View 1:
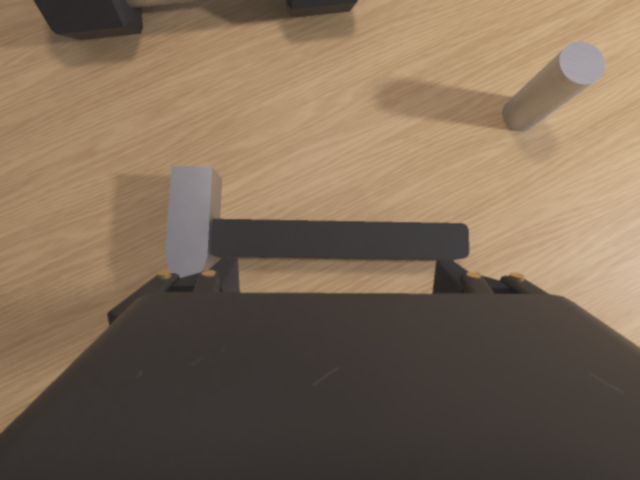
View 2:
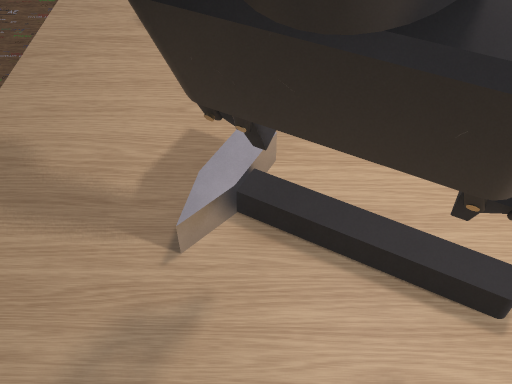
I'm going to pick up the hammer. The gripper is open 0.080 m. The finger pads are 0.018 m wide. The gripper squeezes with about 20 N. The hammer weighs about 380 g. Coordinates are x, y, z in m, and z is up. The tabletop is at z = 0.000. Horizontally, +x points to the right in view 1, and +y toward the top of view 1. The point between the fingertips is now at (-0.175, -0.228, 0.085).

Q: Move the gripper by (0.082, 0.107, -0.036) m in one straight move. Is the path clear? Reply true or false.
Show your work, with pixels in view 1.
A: Path of the gripper's tip: (336, 279) to (480, 85)
Height above the table: 0.085 m to 0.049 m
After 0.130 m, a finger hits the steel cylinder at (569, 78).
Answer: false
